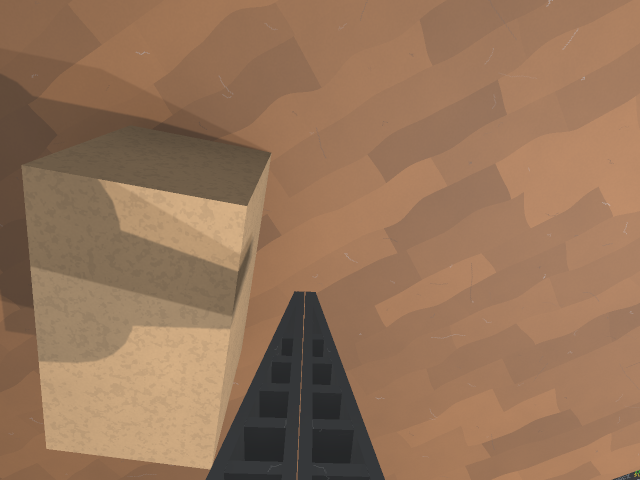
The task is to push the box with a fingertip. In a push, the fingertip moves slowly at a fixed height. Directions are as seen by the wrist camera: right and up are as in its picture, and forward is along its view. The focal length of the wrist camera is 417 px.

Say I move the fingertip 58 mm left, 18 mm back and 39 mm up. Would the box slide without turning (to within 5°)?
No

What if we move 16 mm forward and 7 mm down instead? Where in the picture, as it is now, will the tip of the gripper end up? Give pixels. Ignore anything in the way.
[306, 319]

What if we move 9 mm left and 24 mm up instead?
[275, 229]
